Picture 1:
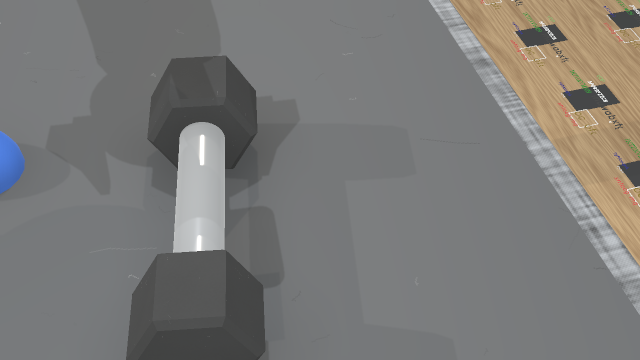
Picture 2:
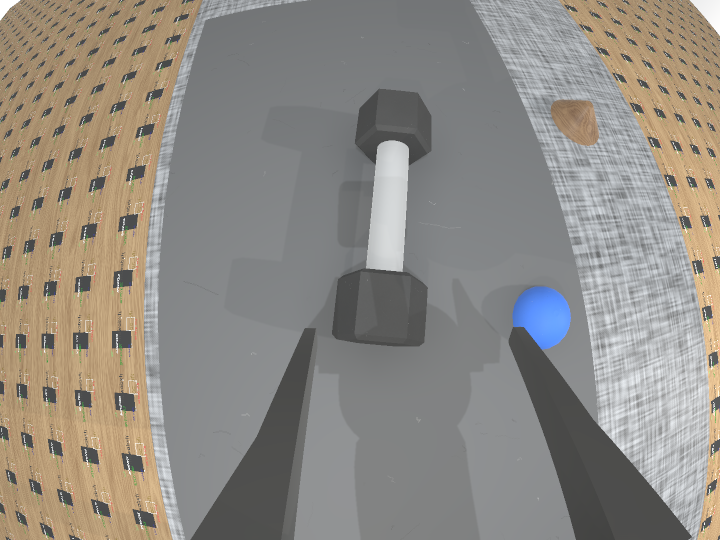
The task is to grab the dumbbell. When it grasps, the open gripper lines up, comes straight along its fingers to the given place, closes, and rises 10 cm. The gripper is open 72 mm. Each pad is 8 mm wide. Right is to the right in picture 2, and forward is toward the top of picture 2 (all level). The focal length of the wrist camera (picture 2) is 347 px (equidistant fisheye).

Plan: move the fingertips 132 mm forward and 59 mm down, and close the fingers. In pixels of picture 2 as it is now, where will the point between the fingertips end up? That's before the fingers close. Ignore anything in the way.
[392, 132]

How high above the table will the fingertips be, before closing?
62 mm

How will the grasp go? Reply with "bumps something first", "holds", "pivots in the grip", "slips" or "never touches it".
never touches it
